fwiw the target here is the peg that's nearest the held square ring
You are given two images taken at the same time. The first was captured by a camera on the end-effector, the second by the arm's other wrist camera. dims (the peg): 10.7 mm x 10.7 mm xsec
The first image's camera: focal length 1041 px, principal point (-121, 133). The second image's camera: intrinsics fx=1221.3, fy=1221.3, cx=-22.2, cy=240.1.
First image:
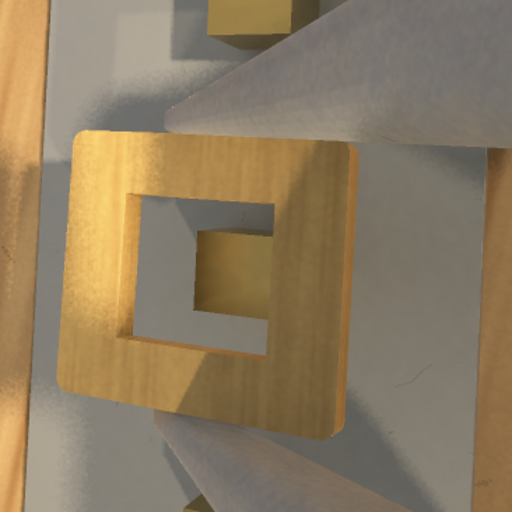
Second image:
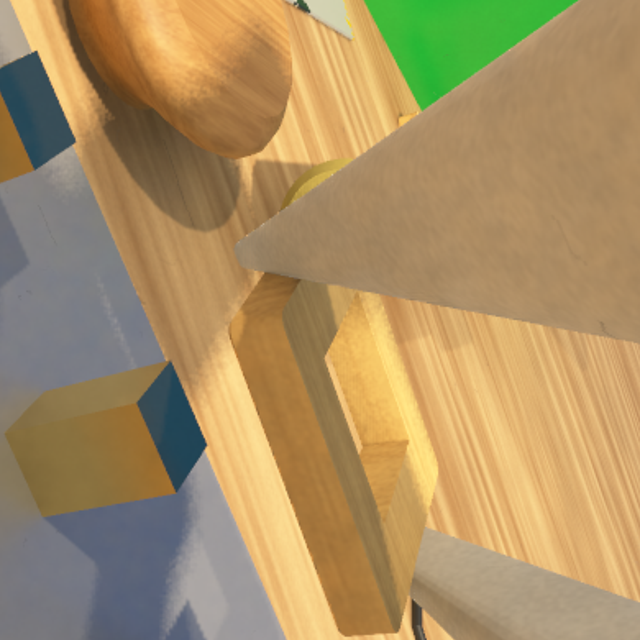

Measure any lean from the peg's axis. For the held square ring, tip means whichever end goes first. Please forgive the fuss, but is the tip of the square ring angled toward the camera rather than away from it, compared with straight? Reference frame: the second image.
Yes
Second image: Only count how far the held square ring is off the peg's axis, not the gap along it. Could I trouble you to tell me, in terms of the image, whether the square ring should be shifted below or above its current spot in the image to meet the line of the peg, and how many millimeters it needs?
Above, 1.6 mm
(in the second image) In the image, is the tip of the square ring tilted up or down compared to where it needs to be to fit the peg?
up
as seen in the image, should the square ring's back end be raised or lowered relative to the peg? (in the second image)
it should be raised.
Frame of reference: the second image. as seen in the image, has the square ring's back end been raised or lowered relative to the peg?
it's been lowered.
